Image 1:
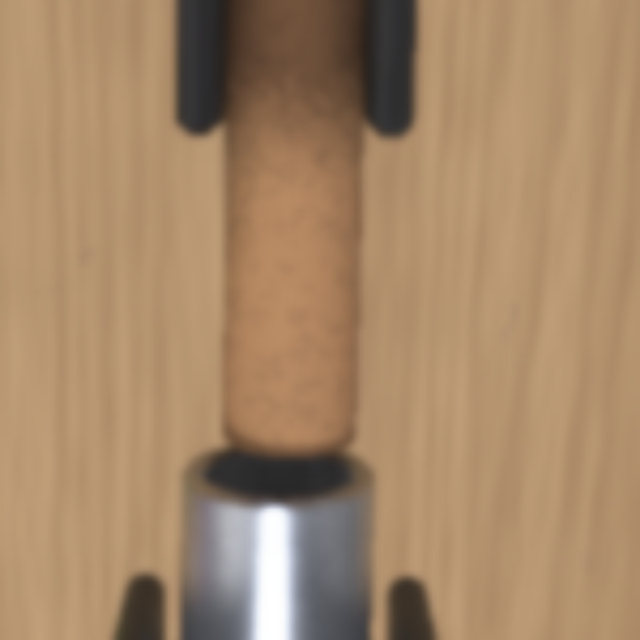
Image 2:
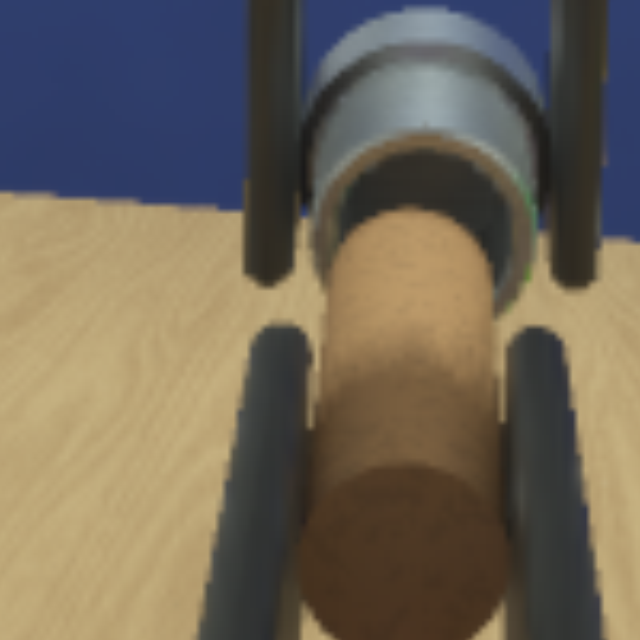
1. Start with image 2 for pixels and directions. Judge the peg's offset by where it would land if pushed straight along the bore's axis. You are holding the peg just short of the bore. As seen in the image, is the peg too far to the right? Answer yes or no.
No

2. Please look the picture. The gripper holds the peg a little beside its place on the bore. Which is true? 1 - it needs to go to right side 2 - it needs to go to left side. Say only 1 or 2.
1

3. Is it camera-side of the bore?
No.

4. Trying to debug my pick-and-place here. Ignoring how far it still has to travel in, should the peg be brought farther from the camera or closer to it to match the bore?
Closer
